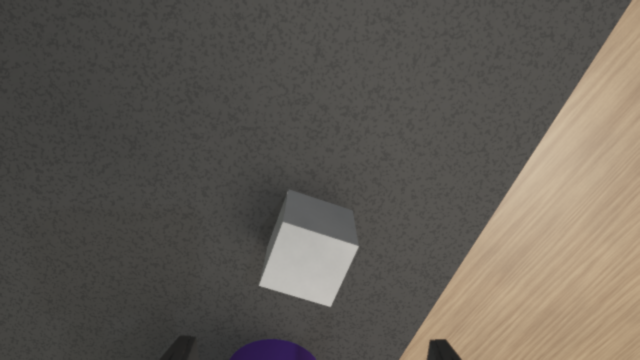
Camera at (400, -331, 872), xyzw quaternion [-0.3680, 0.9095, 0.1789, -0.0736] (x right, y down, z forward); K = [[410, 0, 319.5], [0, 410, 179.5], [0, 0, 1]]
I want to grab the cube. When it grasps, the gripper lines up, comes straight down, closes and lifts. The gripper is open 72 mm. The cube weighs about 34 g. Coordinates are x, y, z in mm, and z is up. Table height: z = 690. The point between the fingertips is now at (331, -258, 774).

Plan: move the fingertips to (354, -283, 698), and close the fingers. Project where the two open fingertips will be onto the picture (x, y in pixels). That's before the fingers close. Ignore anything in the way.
(237, 167) and (396, 170)

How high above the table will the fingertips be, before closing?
8 mm

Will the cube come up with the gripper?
No

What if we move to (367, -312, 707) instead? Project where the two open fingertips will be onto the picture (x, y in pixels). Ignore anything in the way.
(255, 107) and (432, 110)
